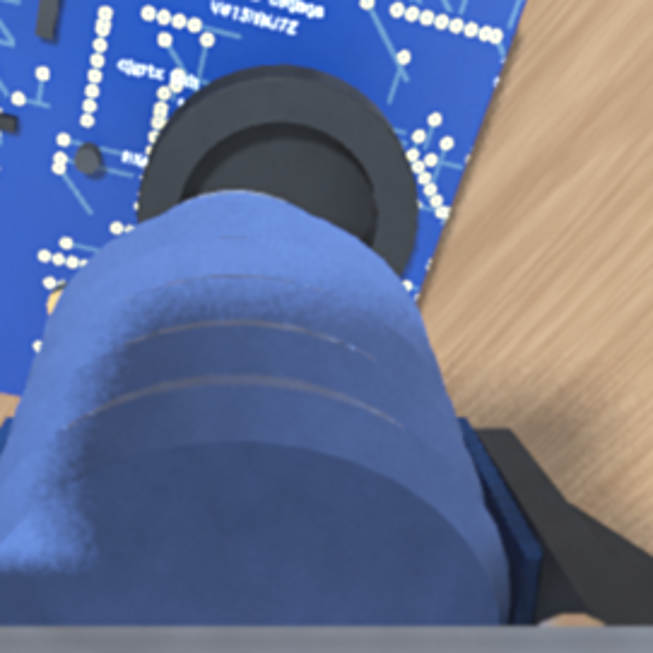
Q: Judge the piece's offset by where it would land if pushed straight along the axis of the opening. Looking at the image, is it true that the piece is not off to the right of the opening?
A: Yes
